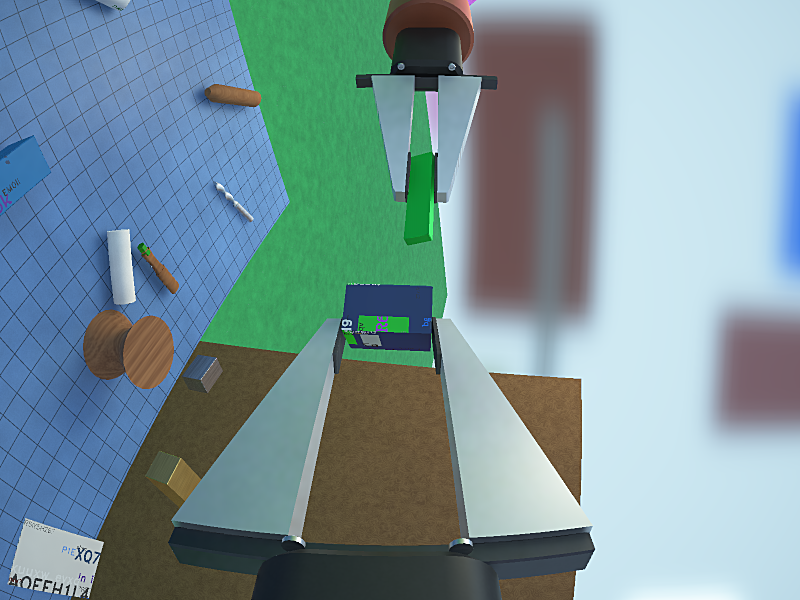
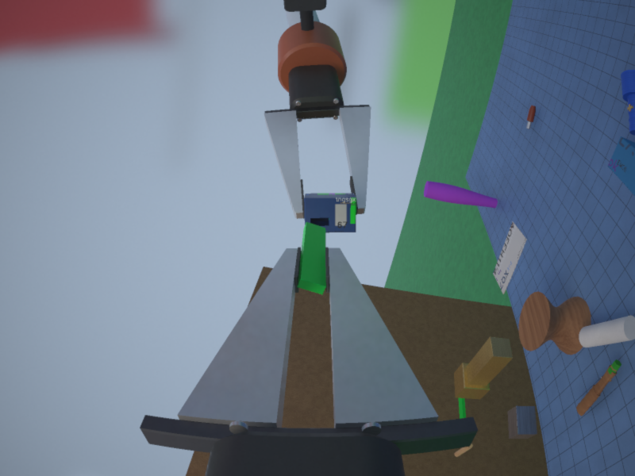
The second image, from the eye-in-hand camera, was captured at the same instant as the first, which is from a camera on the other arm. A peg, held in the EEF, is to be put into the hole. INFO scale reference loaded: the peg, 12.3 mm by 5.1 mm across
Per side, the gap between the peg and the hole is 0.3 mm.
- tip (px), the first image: (418, 240)
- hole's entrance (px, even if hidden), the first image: (408, 300)
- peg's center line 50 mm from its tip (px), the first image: (422, 170)
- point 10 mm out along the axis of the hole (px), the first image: (409, 279)
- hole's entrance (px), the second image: (319, 221)
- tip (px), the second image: (314, 228)
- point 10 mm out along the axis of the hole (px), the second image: (319, 225)
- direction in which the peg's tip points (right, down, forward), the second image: [0.01, -0.46, 0.89]
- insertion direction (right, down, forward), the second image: [0.01, -0.28, 0.96]
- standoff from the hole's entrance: 29 mm
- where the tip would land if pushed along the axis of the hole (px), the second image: (315, 217)
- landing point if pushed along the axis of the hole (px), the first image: (415, 297)
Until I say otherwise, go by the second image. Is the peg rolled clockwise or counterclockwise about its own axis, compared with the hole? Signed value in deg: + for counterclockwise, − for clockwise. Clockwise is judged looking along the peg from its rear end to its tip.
-20
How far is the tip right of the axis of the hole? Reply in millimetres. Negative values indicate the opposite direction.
-3
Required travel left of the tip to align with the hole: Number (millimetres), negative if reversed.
-3
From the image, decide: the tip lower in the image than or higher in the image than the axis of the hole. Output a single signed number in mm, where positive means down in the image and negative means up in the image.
-3
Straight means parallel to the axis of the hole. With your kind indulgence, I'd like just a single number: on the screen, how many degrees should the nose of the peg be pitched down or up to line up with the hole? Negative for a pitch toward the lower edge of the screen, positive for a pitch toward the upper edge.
-11°
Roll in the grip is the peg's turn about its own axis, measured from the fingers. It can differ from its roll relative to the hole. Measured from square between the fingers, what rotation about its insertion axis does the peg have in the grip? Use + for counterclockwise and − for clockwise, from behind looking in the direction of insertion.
-20°
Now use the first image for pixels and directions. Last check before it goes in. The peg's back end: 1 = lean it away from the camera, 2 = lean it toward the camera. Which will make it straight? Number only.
2
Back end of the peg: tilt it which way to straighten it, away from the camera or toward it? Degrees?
Toward the camera, 11°
